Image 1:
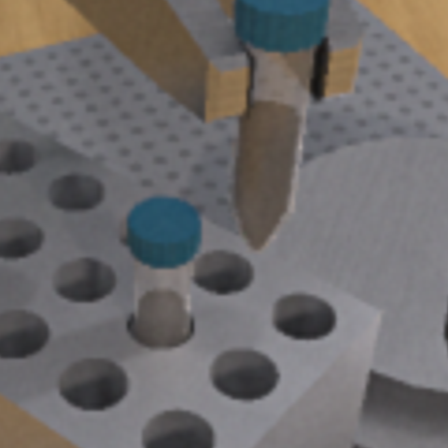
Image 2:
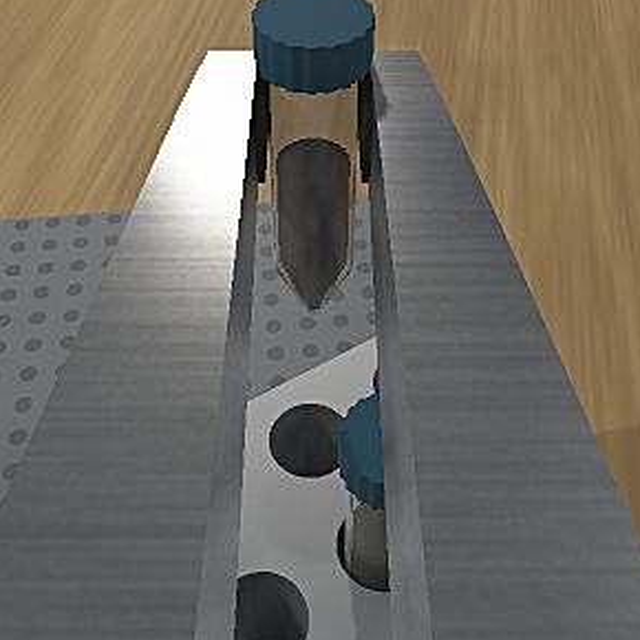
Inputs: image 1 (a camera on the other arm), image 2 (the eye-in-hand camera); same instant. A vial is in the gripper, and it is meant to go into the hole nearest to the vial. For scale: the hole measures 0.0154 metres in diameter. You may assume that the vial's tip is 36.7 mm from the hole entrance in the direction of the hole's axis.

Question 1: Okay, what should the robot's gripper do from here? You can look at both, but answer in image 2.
It's lined up and straight, so push it straight in.
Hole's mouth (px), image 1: (244, 374)
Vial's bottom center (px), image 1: (255, 249)
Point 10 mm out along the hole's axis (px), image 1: (247, 342)
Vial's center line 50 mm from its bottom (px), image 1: (279, 23)
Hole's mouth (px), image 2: (310, 439)
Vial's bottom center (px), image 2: (313, 306)
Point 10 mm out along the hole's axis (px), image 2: (310, 407)
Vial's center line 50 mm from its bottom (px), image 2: (313, 53)
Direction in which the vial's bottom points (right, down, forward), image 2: [0.00, 0.80, 0.60]
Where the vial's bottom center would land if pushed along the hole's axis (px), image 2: (313, 438)
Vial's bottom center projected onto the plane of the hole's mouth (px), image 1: (242, 375)
